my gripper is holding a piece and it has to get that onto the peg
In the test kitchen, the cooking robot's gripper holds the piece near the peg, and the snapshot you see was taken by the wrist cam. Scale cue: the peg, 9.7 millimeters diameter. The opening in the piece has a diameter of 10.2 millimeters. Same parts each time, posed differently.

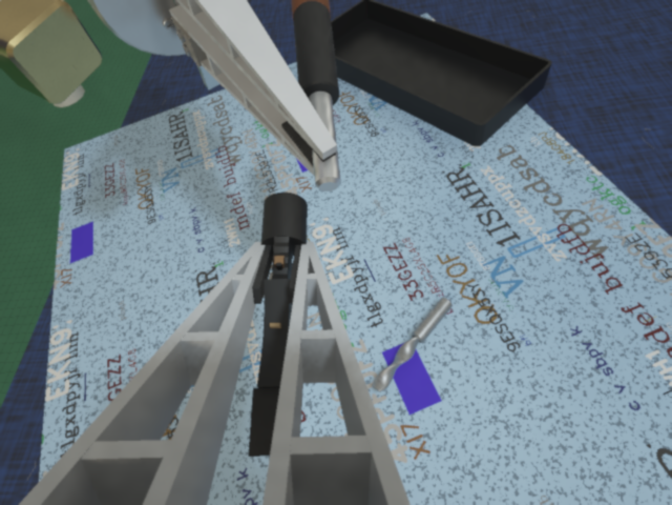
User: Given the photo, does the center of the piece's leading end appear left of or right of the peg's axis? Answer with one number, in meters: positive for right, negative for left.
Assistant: -0.0161
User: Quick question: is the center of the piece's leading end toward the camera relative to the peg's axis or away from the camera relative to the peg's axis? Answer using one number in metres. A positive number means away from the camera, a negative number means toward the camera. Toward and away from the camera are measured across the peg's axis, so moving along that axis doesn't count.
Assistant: 0.0051
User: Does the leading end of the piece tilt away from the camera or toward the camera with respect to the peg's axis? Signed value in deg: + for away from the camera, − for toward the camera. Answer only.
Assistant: 6

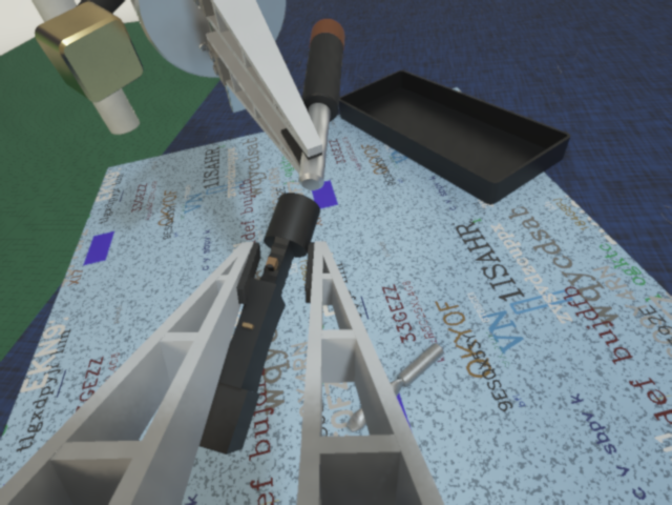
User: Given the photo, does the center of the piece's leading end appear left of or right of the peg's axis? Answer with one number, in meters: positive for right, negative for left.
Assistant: -0.0030
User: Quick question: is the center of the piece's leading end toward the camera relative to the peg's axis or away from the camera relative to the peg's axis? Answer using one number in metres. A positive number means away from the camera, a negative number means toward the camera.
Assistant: 0.0020
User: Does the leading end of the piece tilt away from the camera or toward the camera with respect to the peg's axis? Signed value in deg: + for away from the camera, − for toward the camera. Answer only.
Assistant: -8

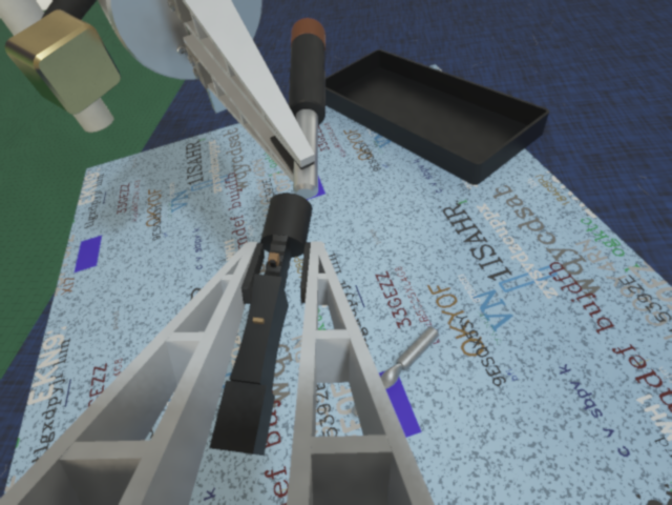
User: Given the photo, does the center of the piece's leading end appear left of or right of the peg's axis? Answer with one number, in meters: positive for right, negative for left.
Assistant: -0.0051
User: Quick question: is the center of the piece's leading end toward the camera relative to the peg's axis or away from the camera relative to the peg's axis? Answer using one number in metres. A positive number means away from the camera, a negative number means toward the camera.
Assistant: -0.0011
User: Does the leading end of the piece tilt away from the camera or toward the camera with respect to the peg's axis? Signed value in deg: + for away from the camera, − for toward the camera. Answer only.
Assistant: 2

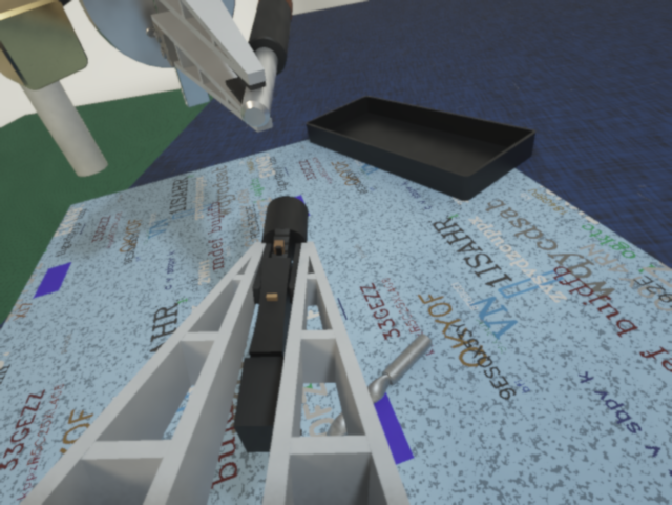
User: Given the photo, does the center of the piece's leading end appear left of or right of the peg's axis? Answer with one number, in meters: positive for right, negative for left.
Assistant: 0.0155
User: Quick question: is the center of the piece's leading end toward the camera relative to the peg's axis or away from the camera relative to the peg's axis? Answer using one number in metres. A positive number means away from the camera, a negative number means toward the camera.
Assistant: 0.0306
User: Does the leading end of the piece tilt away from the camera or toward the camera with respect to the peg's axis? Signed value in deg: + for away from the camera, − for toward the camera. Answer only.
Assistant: 5

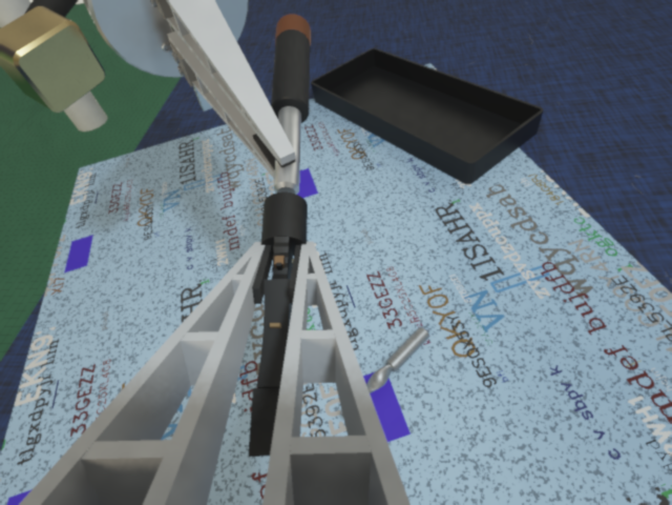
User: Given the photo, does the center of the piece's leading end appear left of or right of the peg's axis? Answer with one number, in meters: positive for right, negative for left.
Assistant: 0.0000
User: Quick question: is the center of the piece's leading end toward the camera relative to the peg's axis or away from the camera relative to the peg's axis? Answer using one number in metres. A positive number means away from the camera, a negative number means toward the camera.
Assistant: 0.0000
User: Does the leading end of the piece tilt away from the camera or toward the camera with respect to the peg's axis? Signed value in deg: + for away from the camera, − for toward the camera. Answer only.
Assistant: 0

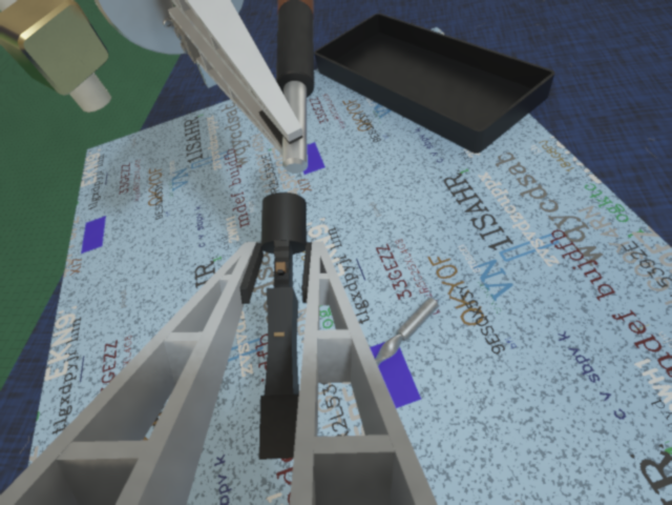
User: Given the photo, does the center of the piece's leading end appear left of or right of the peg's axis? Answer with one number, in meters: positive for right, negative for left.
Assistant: -0.0038
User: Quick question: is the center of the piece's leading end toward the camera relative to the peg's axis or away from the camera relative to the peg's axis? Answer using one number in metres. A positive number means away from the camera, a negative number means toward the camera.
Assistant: -0.0004
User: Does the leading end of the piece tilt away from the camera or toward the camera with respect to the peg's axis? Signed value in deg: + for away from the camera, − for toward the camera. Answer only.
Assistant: -4

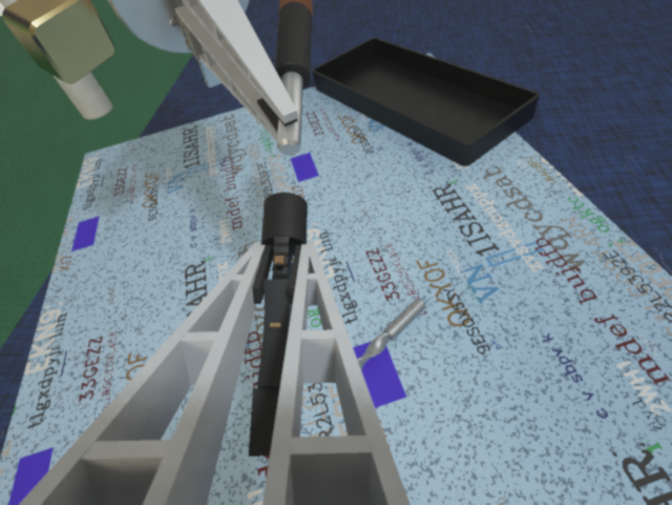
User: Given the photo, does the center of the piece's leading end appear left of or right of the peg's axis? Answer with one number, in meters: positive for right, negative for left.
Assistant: -0.0001
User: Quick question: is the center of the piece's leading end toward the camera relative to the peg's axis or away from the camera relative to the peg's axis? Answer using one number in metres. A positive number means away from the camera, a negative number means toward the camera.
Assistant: 0.0003
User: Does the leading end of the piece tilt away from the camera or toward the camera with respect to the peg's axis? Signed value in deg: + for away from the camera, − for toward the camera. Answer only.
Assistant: 0

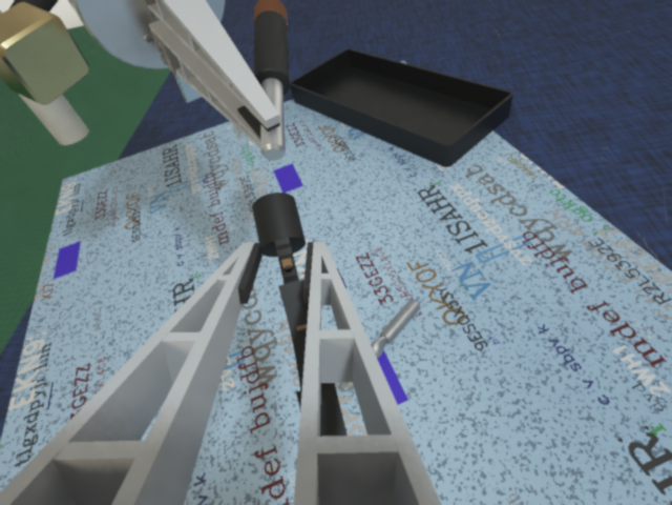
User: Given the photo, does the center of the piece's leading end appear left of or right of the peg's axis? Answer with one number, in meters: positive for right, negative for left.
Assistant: -0.0002
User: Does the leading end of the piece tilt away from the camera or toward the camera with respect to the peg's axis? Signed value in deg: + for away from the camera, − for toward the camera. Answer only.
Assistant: -5
